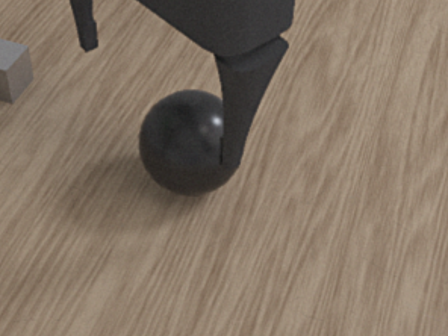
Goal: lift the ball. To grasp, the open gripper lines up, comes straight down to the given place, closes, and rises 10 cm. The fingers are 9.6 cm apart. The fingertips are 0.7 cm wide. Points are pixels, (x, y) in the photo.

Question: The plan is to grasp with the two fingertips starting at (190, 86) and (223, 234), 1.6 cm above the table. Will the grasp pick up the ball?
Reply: Yes
